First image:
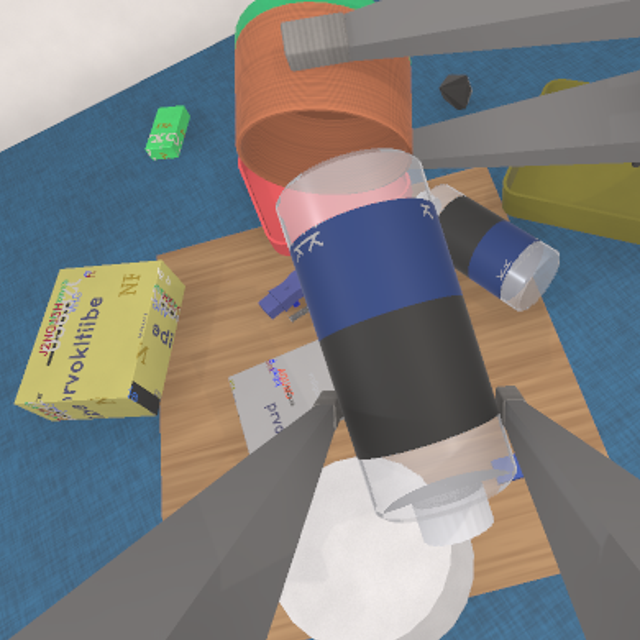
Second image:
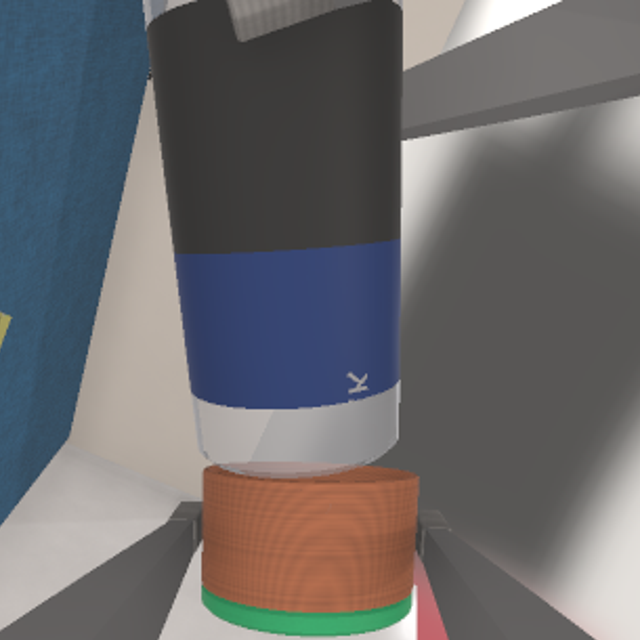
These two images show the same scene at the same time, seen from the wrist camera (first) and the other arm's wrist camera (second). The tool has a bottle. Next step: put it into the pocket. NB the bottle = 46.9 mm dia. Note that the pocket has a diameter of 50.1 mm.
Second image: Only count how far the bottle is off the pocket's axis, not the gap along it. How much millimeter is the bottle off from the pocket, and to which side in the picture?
3.2 mm to the left
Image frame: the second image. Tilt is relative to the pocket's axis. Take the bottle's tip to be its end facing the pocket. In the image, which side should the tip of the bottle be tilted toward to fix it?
Left
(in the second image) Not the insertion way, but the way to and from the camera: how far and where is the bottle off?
5.9 mm too close to the camera
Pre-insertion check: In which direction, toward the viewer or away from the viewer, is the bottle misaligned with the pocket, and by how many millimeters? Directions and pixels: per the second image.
Toward the viewer, 5.9 mm
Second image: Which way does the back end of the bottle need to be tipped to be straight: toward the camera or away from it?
The back end needs to be tipped away from the camera.
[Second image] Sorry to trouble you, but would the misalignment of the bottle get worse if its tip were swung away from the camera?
Yes
